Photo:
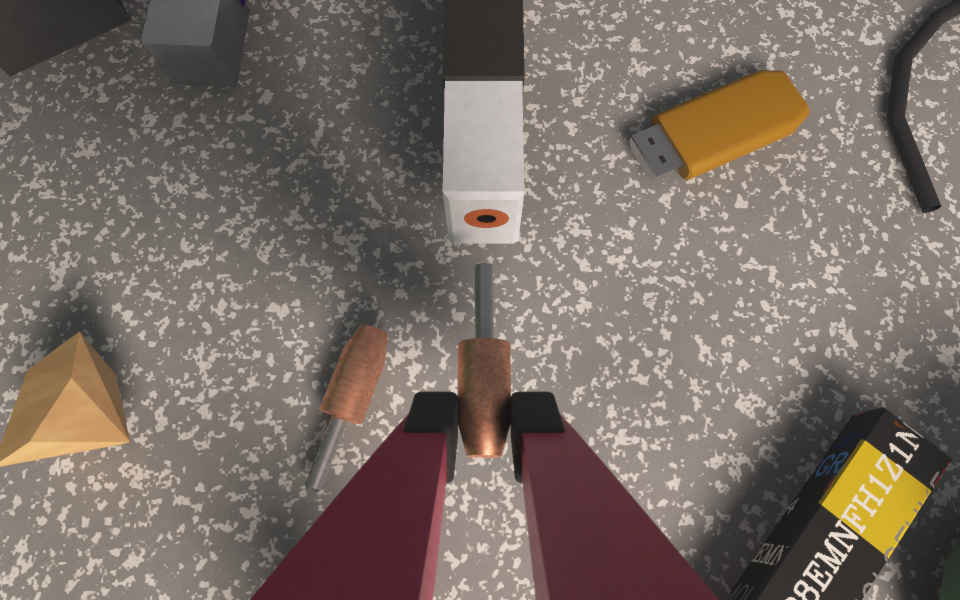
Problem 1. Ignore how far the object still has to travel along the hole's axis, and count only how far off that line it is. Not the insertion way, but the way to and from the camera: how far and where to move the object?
1.0 mm closer to the camera

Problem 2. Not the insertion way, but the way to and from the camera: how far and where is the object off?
1.0 mm too far from the camera

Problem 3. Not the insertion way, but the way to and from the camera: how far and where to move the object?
1.0 mm closer to the camera
